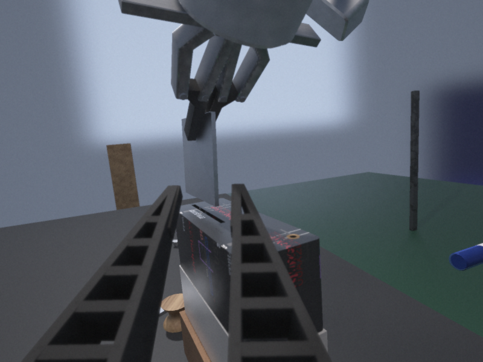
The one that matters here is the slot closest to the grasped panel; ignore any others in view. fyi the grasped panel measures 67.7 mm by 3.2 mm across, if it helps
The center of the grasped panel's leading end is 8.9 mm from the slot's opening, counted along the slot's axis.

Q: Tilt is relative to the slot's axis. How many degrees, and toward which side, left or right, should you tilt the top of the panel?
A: 3 degrees, left

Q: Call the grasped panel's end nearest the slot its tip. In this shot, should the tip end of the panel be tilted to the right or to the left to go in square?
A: It should be tilted to the right.

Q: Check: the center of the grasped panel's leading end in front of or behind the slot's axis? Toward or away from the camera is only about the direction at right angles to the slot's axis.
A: behind

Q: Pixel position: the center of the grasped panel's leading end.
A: [200, 198]

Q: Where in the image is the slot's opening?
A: [206, 212]

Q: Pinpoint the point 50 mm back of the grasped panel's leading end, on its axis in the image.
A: [197, 137]

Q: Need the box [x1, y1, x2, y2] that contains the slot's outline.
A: [191, 204, 225, 223]

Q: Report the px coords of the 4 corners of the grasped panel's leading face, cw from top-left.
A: [185, 192], [189, 192], [219, 206], [215, 206]

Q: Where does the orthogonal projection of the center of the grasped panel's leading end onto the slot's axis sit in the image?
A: [205, 201]

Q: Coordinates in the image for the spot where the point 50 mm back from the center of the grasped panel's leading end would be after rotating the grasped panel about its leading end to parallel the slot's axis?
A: [193, 137]

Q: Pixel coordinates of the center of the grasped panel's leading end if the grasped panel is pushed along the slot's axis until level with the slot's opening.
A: [201, 208]
